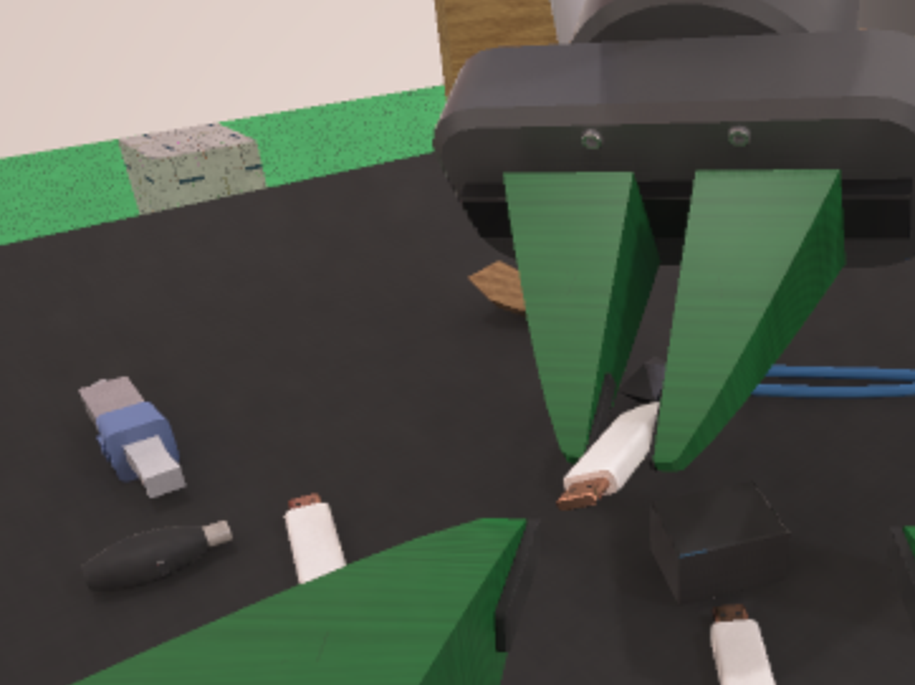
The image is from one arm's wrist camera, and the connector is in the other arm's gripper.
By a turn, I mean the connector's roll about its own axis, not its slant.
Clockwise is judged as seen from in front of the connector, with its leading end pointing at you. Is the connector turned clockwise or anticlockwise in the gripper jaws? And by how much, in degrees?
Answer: anticlockwise, 17°

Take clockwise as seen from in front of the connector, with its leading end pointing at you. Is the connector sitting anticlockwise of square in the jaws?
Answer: yes
